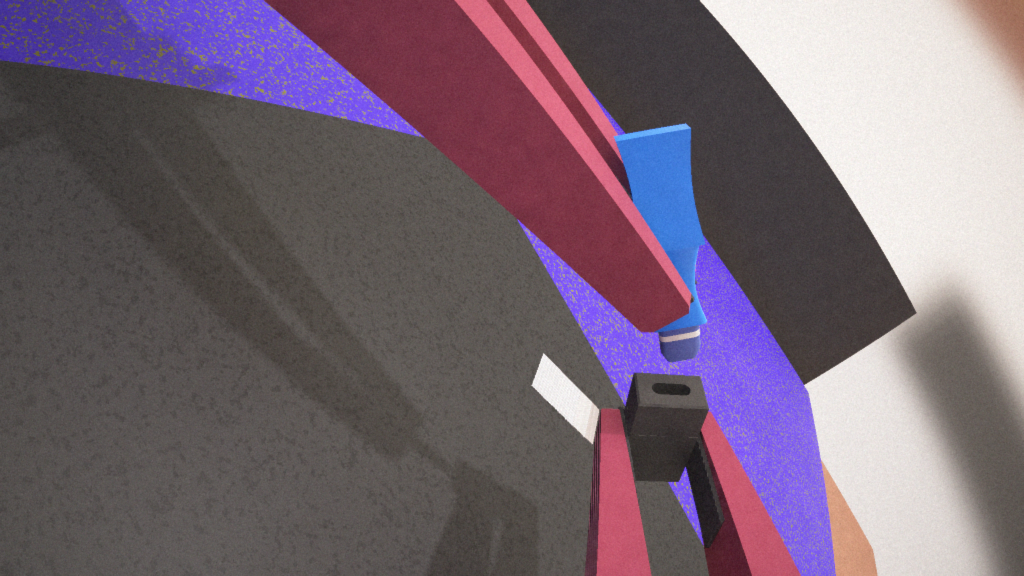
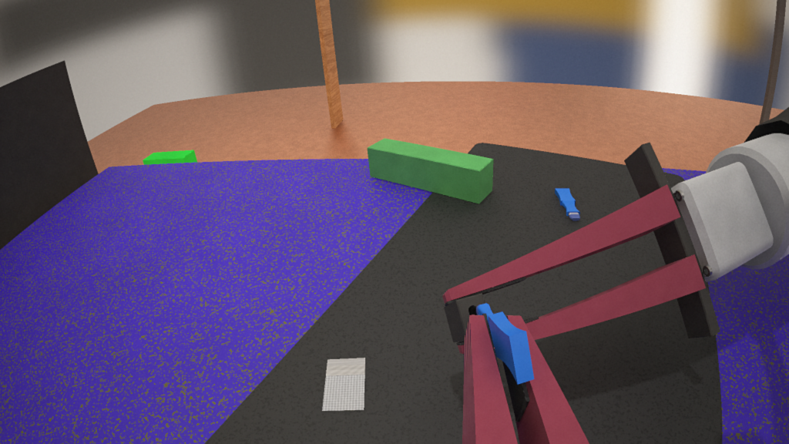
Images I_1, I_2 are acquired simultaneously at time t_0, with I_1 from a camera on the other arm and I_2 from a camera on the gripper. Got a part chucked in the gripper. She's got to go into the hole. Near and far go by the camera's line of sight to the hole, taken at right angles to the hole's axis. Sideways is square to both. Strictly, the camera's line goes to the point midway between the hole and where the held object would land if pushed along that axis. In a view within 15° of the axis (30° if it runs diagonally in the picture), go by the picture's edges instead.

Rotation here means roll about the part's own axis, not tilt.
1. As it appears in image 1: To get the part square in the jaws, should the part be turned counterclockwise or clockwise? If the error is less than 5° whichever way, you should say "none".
Clockwise
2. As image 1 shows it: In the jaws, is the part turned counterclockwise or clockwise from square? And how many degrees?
16° counterclockwise
